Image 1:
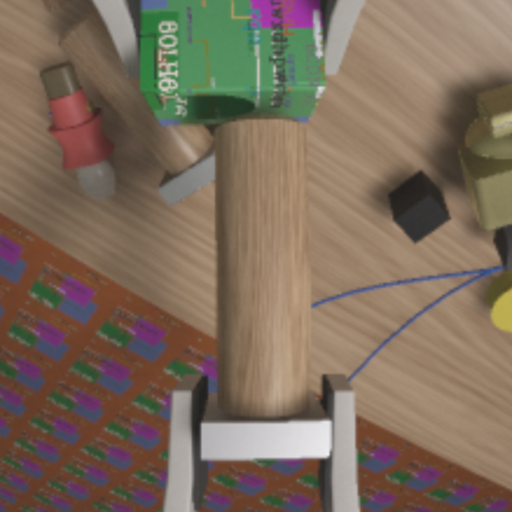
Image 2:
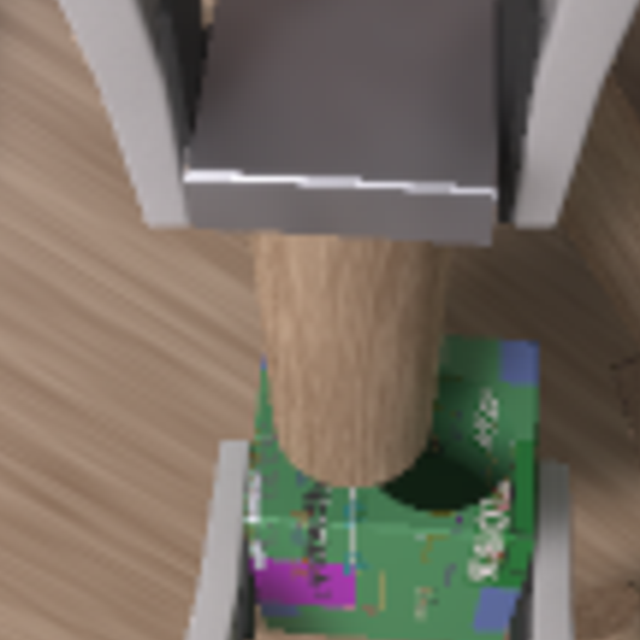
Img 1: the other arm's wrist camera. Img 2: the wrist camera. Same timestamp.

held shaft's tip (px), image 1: (260, 124)
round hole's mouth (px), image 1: (209, 107)
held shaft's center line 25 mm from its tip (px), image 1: (262, 207)
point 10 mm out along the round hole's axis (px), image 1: (209, 140)
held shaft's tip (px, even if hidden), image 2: (352, 421)
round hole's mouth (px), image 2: (437, 440)
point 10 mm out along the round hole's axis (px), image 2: (440, 415)
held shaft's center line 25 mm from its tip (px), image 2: (352, 351)
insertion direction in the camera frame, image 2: [0.04, 0.36, 0.93]
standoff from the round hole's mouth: 5.4 mm
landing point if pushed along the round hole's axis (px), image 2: (352, 435)
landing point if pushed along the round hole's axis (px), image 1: (259, 106)
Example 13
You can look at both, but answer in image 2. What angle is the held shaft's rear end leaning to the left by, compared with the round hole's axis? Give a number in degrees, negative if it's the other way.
0
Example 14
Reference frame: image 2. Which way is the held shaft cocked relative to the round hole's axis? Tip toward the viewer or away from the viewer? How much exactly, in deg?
away, 1 degree
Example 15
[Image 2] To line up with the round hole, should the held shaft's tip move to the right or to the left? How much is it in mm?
right, 15.1 mm
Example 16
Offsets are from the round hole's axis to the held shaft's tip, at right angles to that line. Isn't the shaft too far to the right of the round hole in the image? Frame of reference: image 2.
No
